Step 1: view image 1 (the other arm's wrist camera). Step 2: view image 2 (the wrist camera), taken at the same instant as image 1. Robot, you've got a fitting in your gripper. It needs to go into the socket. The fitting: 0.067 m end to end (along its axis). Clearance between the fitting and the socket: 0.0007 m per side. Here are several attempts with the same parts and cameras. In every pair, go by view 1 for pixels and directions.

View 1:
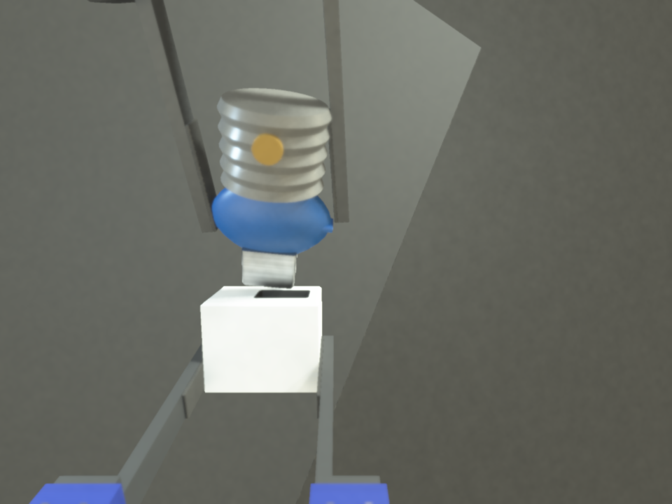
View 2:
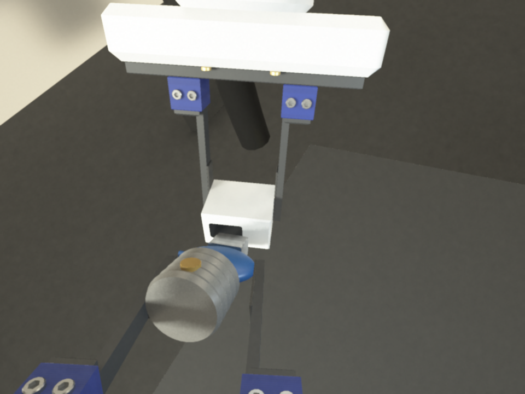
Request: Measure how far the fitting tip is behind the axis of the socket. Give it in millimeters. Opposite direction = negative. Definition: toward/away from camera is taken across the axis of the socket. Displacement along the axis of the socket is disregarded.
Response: 3.9

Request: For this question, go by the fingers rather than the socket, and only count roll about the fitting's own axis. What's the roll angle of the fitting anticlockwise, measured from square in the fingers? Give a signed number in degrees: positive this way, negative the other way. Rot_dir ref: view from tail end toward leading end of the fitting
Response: -2

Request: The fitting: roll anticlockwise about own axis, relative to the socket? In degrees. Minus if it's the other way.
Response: 2

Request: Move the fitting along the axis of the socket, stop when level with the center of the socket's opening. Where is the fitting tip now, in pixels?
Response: (270, 291)

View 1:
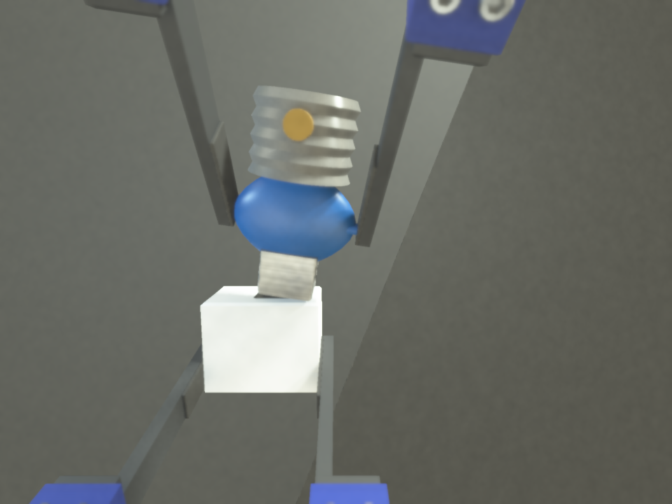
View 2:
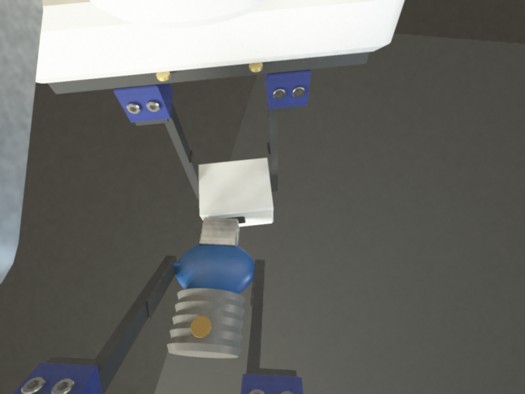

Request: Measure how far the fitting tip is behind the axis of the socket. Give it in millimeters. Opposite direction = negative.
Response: -8.7

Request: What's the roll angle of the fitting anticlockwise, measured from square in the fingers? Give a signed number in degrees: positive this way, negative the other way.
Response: 0

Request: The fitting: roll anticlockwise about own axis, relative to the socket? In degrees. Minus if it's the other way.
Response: -2

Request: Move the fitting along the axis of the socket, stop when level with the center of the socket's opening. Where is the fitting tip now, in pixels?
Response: (286, 299)

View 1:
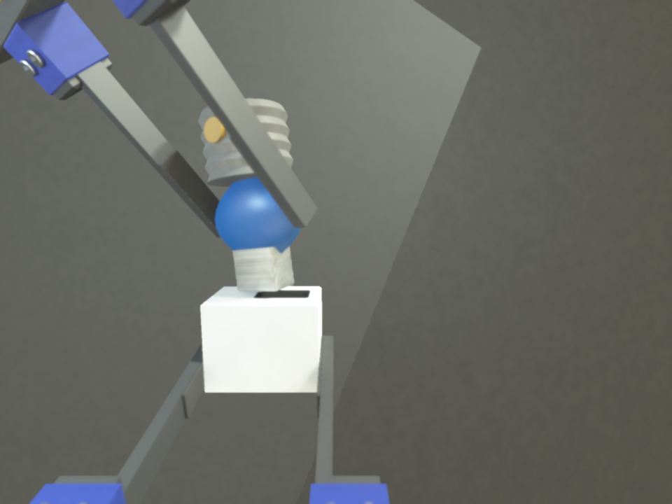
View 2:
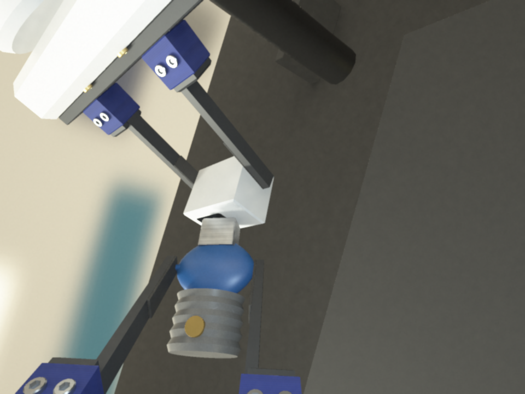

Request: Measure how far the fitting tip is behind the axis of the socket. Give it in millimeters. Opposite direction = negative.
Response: 1.1

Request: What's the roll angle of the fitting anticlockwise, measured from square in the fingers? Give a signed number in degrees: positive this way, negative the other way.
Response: 9

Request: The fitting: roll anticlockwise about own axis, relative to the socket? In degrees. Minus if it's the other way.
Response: -29

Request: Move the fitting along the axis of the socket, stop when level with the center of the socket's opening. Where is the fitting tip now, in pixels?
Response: (266, 293)

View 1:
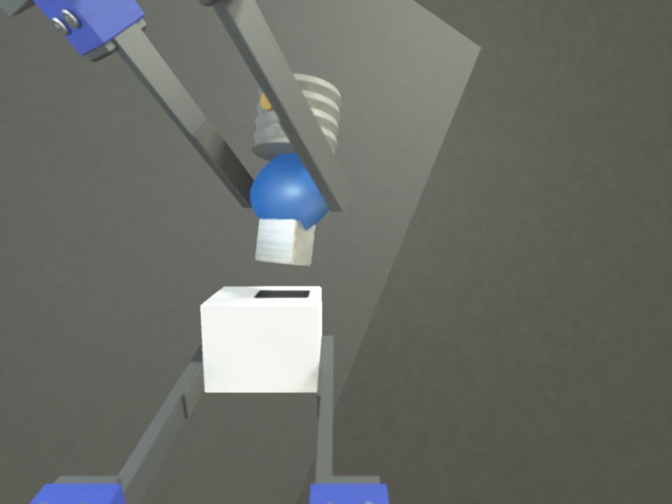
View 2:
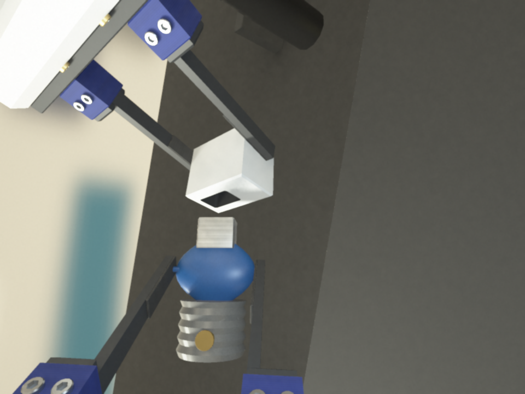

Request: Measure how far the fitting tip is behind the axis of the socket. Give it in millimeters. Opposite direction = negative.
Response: 0.2

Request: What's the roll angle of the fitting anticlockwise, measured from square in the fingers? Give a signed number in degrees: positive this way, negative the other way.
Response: 2

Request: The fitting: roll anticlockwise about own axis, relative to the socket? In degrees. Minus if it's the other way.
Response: -35

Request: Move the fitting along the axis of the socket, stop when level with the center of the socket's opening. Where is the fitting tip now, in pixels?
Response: (283, 293)
